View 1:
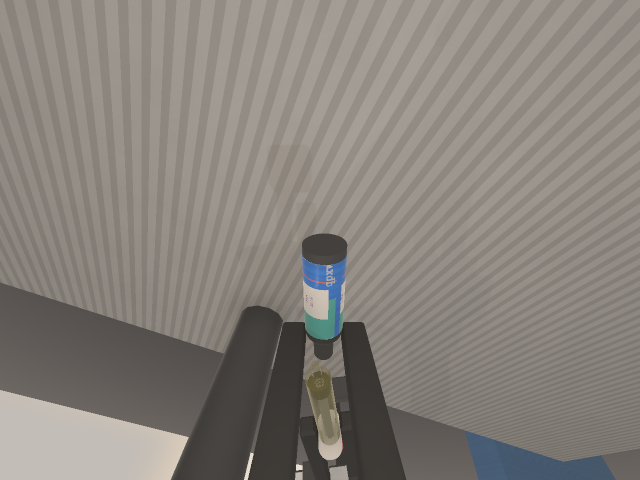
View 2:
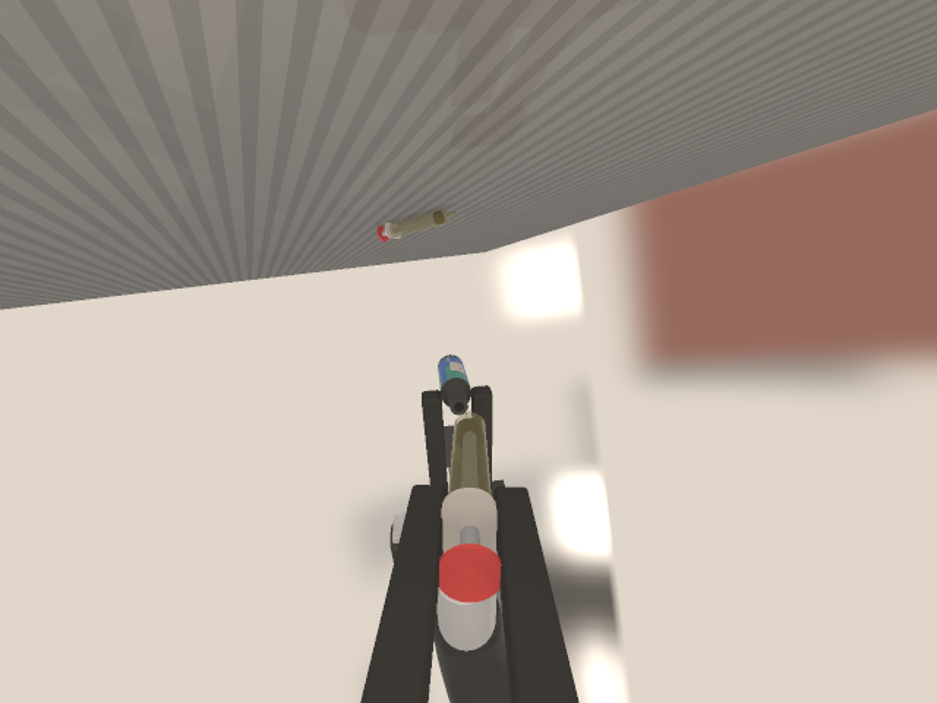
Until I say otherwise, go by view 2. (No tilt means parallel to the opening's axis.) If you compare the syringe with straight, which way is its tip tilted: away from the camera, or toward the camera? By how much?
Away from the camera, 3.1 degrees
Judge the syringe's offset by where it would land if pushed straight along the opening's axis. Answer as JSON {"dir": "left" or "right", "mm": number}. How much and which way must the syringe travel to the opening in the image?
{"dir": "left", "mm": 4.5}
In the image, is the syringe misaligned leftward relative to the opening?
No
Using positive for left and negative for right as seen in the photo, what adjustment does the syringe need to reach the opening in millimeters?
+4.5 mm
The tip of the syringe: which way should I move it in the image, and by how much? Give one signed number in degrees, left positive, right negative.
6.4°
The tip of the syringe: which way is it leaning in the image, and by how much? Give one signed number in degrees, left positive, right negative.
-6.4°
